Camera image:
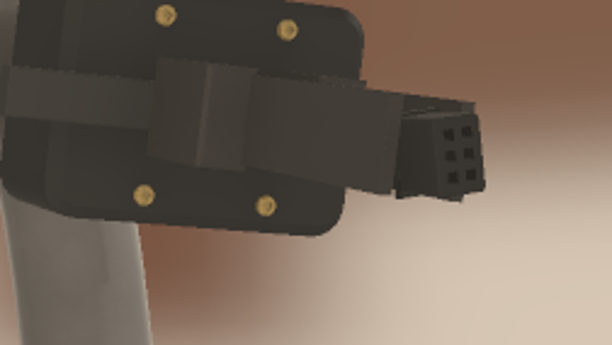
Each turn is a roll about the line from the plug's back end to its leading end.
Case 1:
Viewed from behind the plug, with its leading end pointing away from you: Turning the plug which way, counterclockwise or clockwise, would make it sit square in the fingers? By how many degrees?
Counterclockwise, 12 degrees
